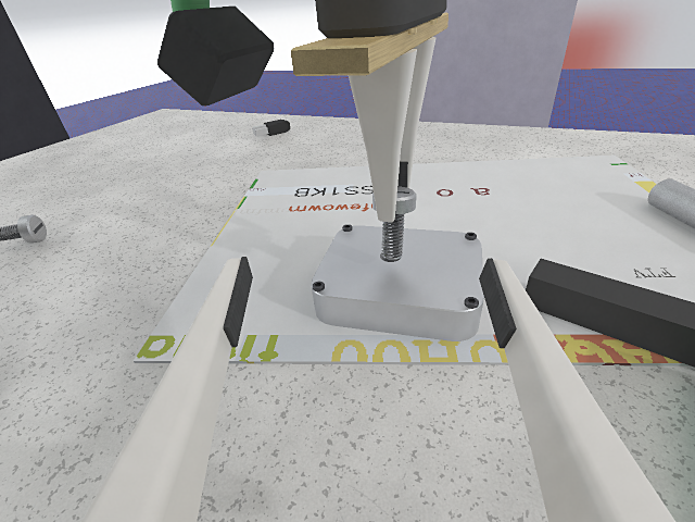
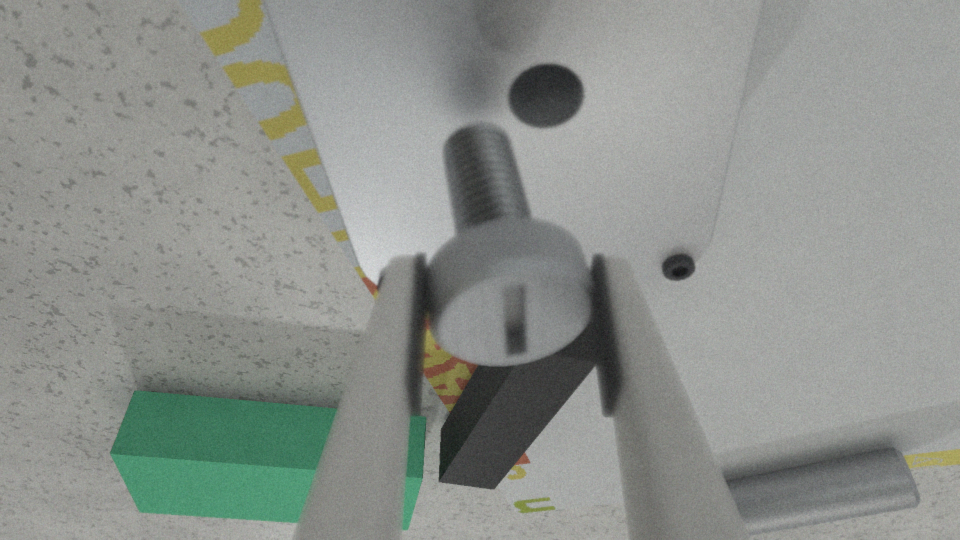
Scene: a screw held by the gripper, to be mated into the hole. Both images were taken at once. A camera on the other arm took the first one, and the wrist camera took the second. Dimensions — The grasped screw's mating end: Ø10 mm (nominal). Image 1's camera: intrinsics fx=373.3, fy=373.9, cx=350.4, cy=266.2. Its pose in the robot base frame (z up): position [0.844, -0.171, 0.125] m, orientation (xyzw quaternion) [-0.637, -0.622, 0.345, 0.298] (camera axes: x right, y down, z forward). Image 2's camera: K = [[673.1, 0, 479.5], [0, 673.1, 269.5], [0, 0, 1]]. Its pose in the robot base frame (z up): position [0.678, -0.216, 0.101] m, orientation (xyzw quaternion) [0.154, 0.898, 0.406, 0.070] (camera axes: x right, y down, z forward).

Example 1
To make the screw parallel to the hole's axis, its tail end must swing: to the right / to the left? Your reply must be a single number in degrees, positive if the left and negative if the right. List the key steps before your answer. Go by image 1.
Tip at [392, 255]
10 mm back along its center line: [392, 235]
If it were straight, that would be at [392, 237]
The difference has a component of 0.9 px to the right
At about 2.2 px/mm, that's 0.9 / 2.2 = 0.4 mm
Its tail end leans asin(0.4 / 10) = 2° that way, so its tip points to the left
Final answer: 2
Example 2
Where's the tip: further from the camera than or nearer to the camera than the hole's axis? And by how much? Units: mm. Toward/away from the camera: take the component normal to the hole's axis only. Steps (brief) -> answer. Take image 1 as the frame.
Image 1: tip at [392, 255], hole at [390, 255]
Image 2: tip at [476, 149], hole at [546, 97]
Let g be the gap along the axis, d the offset away from image 1's camera, and s the offset to the right in image 1
s ≈ 0.6 mm
In image 1 it looks 0.3 mm out along the axis: 0.82 g + 0.57 d = 0.3
In image 2 it looks -10.4 mm across the axis (right is positive): 0.99 d + 0.1 s = -10.4
Solving: g = 7.7 mm, d = -10.6 mm
Final answer: 10.6 mm nearer
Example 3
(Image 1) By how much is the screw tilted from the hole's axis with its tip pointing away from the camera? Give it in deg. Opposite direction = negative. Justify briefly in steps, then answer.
If it were straight, the screw would be seen about 56° from end-on
It's seen about 64° from end-on
Its tail end leans 64 - 56 = 8° further from the camera, so its tip points nearer to the camera
Final answer: -8
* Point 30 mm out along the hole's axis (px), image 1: [390, 201]
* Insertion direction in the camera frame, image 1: [0.07, 0.81, 0.58]
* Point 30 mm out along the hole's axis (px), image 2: [562, 249]
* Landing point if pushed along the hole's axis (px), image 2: [476, 116]
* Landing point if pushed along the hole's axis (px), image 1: [392, 268]
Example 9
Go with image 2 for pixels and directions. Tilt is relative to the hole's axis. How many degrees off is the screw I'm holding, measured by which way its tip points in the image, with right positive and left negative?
-8°
